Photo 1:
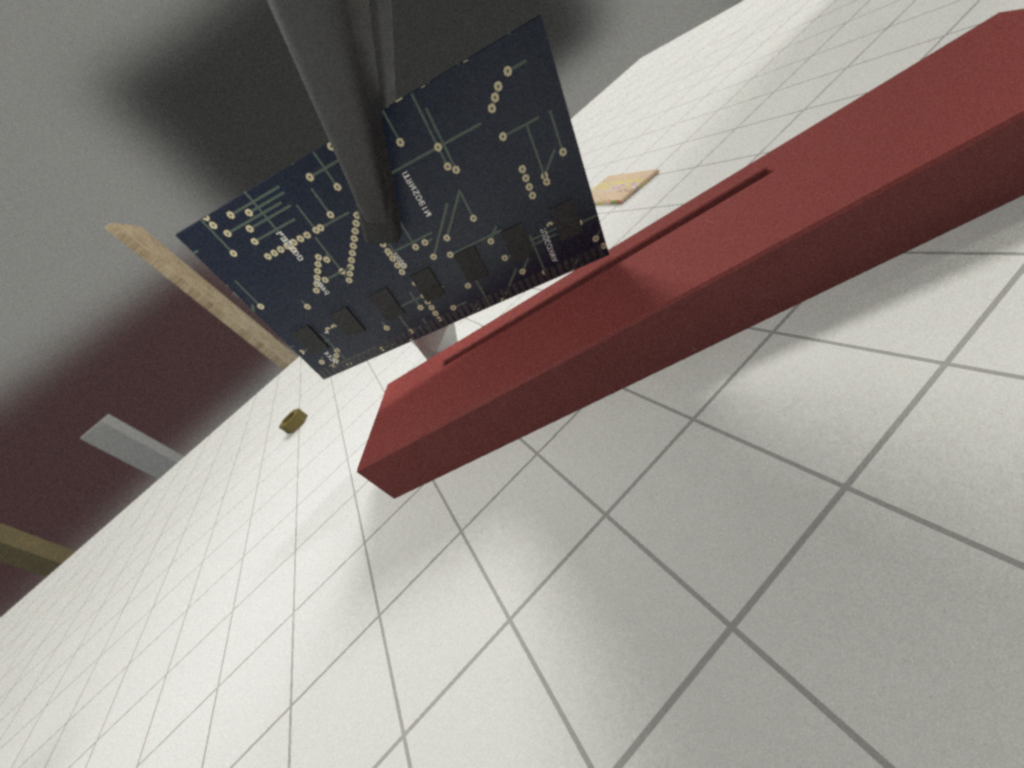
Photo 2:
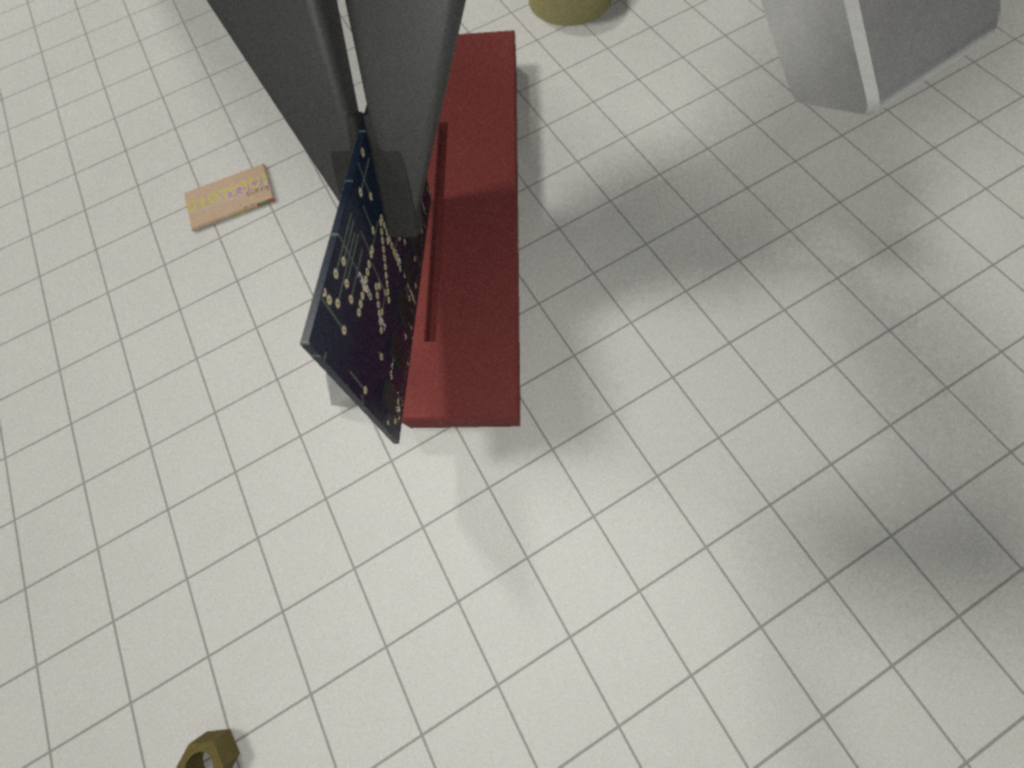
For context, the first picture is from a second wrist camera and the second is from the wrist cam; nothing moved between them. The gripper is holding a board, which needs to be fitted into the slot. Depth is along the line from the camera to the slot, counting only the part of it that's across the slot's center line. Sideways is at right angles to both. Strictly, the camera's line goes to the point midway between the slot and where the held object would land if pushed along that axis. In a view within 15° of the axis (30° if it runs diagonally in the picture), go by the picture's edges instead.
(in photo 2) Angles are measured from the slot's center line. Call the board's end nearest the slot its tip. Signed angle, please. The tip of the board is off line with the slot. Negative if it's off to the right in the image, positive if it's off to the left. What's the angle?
7°
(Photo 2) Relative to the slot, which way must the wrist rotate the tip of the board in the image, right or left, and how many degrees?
Right, 7 degrees
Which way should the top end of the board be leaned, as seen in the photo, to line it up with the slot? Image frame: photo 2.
Left
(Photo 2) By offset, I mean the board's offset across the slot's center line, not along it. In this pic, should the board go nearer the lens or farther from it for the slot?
Farther
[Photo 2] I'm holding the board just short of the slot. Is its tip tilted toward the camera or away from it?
Toward the camera.
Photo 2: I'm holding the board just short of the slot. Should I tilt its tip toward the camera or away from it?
Away from the camera.
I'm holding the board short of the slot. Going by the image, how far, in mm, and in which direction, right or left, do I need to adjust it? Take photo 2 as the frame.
19.0 mm, right
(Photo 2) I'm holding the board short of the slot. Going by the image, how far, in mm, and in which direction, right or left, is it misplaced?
19.0 mm, left
